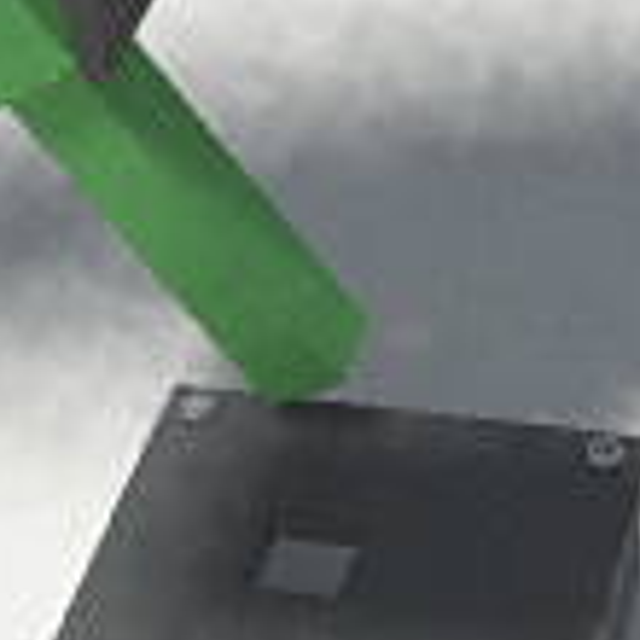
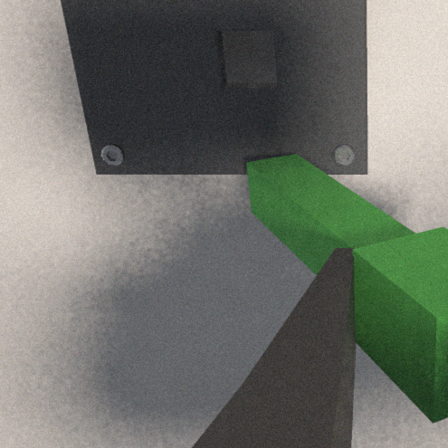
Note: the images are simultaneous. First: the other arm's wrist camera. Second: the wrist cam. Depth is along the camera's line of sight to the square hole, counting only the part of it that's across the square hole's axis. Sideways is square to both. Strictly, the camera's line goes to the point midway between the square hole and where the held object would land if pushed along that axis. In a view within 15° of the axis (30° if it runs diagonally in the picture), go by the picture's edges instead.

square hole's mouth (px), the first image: (302, 551)
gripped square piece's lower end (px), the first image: (322, 366)
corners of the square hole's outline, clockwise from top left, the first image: (270, 510), (364, 521), (336, 594), (240, 581)
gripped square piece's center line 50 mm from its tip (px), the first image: (85, 88)
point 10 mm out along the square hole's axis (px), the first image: (291, 494)
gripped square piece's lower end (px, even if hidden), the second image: (272, 182)
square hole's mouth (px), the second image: (247, 60)
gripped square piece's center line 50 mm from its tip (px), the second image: (378, 267)
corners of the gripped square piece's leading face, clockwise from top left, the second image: (249, 164), (291, 157), (294, 198), (253, 206)
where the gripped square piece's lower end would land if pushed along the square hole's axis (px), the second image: (276, 172)
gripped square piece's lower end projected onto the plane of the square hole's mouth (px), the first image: (328, 402)

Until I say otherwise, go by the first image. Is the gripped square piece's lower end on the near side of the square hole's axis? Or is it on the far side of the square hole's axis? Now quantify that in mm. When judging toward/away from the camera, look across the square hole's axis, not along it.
far side, 26.3 mm

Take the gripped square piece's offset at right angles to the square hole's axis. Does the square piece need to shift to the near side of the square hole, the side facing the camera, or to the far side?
near

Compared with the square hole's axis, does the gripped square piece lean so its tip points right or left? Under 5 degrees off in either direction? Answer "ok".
right

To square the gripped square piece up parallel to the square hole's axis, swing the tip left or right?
left

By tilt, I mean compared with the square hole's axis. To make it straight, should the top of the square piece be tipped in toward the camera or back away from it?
It should be tipped 12 degrees in toward the camera.

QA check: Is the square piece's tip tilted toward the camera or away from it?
The tip is tilted 12° toward the camera.

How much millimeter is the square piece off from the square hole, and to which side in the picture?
6.6 mm to the right

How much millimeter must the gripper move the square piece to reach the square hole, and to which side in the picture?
6.6 mm to the left
